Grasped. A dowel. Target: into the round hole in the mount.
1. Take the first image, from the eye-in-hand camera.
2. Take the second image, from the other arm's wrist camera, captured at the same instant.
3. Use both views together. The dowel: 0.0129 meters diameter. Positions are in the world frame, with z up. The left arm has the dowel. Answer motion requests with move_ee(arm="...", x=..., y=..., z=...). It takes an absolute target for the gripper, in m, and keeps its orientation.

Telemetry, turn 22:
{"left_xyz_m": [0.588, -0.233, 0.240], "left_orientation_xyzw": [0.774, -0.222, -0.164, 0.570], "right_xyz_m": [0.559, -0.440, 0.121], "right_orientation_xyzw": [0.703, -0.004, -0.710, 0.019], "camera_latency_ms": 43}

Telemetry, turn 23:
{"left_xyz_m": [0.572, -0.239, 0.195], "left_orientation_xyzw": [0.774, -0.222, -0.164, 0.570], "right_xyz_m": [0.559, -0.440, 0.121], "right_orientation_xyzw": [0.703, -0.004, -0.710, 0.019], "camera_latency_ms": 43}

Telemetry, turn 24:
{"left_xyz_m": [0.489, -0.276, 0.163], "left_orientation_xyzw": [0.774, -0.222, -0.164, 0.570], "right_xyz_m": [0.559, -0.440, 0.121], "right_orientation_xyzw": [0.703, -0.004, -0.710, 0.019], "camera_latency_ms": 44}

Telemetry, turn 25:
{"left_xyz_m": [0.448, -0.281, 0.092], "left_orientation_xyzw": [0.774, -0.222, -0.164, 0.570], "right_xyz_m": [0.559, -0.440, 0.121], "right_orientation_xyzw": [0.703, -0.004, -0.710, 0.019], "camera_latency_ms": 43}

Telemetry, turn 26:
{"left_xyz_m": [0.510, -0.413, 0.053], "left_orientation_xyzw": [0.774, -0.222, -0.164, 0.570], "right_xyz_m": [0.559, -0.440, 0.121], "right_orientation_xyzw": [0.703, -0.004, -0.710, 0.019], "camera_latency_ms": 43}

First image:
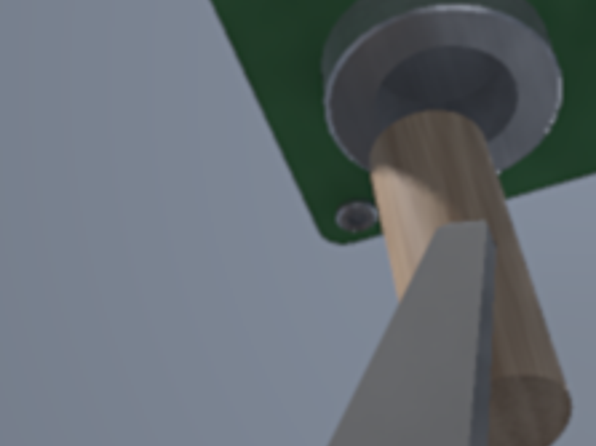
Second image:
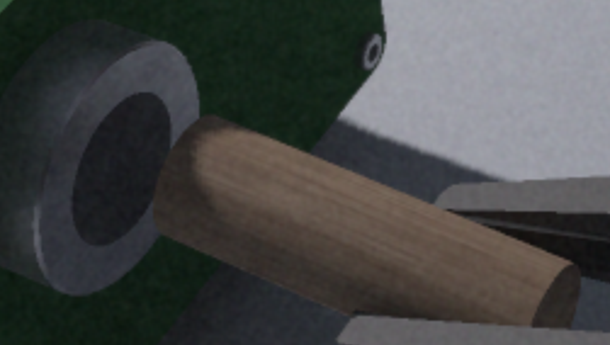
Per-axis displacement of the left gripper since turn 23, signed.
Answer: [-0.062, -0.174, -0.142]
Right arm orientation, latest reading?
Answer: [0.703, -0.004, -0.710, 0.019]
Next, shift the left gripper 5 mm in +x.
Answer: move_ee(arm="left", x=0.515, y=-0.413, z=0.053)
